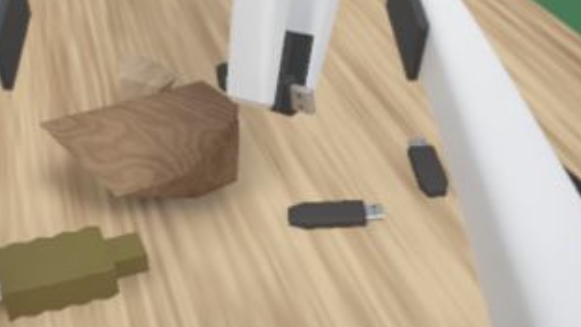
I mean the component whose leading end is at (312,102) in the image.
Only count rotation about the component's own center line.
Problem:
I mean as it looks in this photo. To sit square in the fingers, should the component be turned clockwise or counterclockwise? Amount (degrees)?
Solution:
28 deg clockwise
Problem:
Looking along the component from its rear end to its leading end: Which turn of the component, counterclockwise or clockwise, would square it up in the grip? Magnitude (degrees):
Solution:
28 deg counterclockwise
